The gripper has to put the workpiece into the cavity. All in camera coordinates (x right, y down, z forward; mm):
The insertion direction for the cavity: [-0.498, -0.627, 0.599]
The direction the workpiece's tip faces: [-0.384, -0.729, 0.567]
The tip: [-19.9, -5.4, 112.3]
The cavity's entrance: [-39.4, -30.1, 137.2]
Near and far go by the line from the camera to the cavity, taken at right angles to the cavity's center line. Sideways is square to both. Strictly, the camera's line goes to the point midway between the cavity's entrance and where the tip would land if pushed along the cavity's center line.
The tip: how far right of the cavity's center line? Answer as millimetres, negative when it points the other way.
-0.2
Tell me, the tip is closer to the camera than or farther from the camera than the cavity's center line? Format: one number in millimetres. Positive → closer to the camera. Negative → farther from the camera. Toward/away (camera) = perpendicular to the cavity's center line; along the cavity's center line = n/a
1.1
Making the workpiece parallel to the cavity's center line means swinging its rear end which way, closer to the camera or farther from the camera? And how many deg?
3° closer
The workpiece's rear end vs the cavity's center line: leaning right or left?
Left
